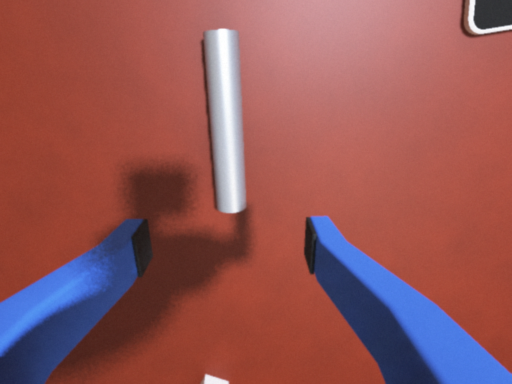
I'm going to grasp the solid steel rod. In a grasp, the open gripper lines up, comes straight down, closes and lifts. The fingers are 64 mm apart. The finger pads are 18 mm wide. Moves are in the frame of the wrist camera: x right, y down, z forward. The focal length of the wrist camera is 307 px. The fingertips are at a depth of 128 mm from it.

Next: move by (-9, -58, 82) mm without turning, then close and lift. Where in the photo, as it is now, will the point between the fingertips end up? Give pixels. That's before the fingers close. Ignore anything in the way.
(226, 135)

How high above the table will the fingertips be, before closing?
30 mm

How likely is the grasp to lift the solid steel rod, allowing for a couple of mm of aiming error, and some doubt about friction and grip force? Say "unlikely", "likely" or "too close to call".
unlikely

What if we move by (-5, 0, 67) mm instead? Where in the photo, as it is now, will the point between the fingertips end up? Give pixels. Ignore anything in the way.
(229, 220)

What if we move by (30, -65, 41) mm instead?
(289, 107)

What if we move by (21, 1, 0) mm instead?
(279, 238)

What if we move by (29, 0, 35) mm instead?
(289, 227)

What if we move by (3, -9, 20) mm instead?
(238, 212)

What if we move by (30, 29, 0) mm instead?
(299, 305)

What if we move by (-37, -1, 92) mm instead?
(188, 216)

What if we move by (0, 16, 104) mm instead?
(240, 238)
